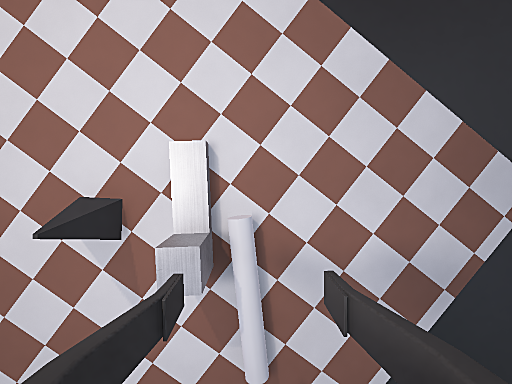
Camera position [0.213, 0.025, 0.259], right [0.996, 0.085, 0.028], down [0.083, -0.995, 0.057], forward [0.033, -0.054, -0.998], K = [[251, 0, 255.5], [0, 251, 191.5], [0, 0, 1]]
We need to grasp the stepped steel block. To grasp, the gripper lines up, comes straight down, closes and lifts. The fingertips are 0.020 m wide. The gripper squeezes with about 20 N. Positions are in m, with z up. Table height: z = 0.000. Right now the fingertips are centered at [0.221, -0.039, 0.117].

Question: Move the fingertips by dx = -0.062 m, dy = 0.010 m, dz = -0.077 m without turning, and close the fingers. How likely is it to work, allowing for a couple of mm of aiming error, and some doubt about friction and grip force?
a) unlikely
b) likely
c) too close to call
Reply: b

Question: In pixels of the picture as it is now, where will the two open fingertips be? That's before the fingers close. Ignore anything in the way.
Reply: [136, 234] and [229, 233]

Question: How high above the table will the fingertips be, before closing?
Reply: 0.040 m

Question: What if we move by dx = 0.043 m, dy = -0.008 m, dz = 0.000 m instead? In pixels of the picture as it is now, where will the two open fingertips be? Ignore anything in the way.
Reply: [256, 307] and [393, 304]

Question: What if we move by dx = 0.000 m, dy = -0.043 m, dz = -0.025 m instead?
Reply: [189, 334] and [306, 331]
